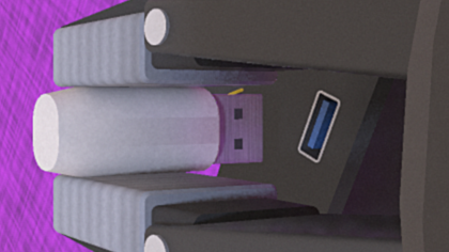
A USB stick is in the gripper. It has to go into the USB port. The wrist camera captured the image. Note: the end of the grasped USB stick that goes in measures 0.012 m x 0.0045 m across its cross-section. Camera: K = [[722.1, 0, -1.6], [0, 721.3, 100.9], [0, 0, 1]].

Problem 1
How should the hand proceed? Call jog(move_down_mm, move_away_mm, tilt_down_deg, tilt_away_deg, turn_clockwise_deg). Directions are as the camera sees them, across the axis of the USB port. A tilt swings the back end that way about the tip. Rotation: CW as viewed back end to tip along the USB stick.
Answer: jog(0.0, 0.0, 0, 0, 24)
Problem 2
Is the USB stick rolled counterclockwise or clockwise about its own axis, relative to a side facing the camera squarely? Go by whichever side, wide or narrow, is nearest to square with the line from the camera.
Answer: clockwise
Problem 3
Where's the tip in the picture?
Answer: (254, 127)
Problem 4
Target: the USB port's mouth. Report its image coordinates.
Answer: (318, 126)
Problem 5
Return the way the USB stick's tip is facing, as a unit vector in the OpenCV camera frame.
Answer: [0.91, 0.00, 0.40]
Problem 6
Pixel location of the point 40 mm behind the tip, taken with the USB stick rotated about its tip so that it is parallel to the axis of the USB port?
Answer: (58, 132)
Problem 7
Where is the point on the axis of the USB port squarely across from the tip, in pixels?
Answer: (254, 128)
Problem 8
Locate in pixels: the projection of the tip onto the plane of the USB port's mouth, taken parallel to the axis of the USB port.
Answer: (318, 126)
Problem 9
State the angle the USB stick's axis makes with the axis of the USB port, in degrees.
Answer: 0 degrees
